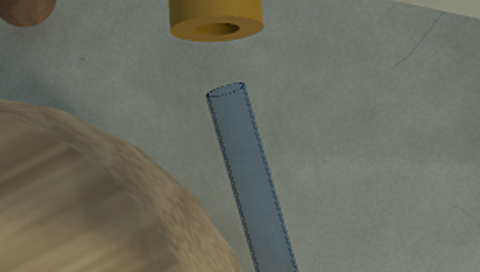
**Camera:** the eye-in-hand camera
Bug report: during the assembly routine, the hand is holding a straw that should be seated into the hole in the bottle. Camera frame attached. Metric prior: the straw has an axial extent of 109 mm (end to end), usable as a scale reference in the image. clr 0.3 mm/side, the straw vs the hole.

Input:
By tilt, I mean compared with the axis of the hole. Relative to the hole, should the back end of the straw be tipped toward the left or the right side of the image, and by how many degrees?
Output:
Toward the left side, 13 degrees
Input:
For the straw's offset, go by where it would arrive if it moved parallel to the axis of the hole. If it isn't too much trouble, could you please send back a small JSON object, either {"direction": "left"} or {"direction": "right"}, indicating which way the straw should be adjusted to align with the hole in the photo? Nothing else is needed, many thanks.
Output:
{"direction": "left"}
